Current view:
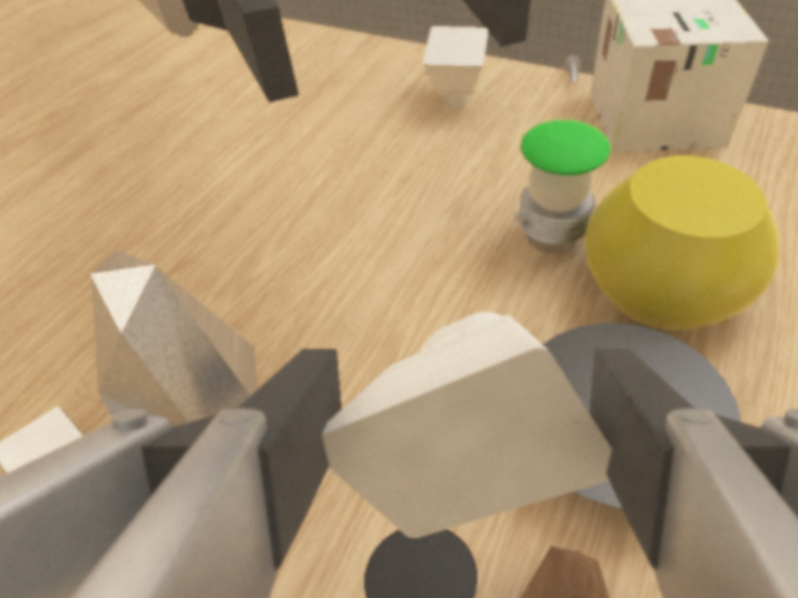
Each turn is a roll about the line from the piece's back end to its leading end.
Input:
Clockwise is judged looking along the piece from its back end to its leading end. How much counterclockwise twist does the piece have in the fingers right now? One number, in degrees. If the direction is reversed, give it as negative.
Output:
+31
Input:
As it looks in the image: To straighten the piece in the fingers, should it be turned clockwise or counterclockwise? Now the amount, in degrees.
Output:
clockwise, 31°
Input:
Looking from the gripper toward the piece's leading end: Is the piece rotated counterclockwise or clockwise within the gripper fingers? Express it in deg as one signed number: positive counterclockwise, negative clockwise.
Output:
+31
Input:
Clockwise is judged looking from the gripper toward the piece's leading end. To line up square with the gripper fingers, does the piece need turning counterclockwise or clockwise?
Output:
clockwise
